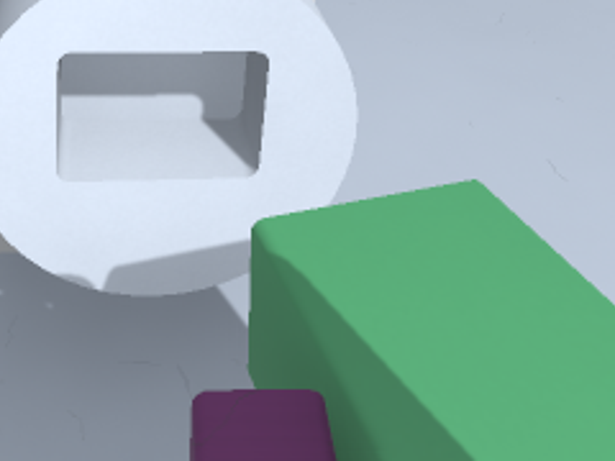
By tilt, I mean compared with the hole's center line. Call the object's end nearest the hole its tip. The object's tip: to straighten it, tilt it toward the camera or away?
Toward, by 3°.
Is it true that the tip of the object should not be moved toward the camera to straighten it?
No
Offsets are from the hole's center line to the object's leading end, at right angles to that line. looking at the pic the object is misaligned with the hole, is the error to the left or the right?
to the right
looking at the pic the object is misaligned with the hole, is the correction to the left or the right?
to the left
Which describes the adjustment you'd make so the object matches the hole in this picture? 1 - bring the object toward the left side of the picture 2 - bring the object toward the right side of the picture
1
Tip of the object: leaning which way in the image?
Left
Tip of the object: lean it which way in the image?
Right
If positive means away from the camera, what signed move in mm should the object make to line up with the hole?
-8.4 mm
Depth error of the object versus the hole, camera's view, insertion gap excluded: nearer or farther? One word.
farther
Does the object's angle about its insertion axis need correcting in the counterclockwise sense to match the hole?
No.
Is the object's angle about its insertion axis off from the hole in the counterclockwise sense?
Yes.
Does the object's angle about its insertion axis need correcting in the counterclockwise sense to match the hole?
No.
